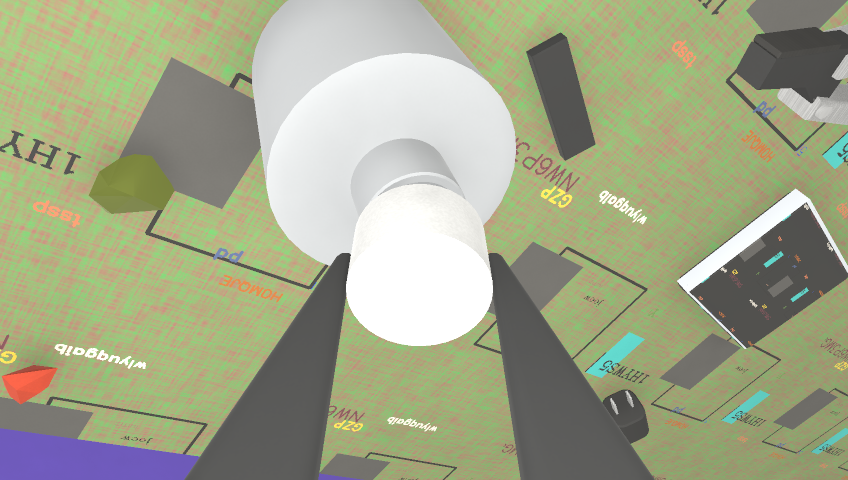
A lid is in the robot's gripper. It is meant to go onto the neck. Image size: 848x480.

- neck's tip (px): [416, 219]
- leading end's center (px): [419, 240]
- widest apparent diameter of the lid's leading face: 130 px
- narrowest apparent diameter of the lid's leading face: 107 px
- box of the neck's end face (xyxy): [365, 175, 464, 259]
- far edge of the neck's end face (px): [431, 253]
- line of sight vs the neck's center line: 40°
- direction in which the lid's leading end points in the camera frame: [0.00, -0.57, 0.82]
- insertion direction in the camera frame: [-0.27, -0.61, 0.74]
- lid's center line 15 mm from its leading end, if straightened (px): [434, 274]
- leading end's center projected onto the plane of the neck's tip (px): [414, 229]
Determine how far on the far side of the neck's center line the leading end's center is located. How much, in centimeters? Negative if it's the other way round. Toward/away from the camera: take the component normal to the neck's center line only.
0.34
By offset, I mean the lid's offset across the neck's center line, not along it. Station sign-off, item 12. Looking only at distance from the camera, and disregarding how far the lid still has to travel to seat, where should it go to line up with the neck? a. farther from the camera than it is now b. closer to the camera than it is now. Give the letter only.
b
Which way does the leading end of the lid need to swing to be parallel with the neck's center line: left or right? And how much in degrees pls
13° left
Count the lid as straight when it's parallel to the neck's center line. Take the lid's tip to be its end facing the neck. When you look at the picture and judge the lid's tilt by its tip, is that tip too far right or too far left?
The tip is too far right.
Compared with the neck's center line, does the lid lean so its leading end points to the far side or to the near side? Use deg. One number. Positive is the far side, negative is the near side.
10
